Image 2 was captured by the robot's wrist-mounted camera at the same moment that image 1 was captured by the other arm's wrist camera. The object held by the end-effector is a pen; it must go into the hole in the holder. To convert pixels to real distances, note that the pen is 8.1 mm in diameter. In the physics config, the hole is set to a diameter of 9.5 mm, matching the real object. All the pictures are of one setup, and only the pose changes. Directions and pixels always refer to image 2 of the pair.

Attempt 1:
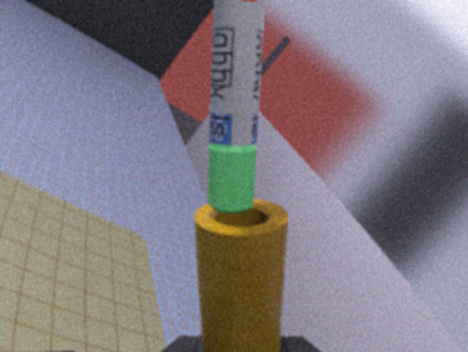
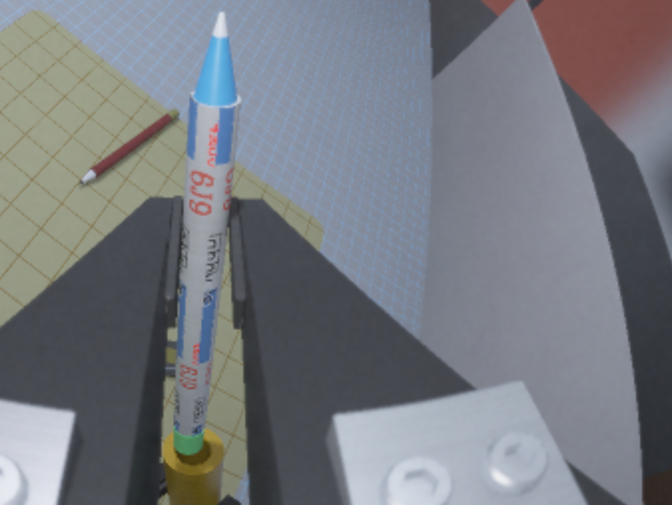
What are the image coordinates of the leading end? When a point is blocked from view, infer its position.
(187, 444)

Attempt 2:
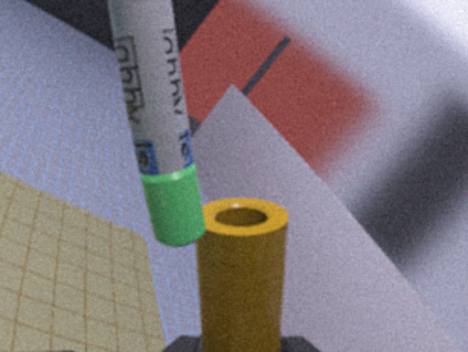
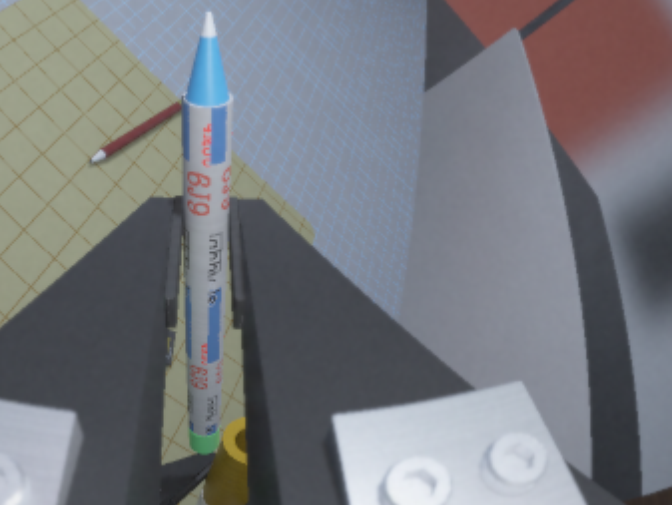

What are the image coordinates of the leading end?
(204, 443)
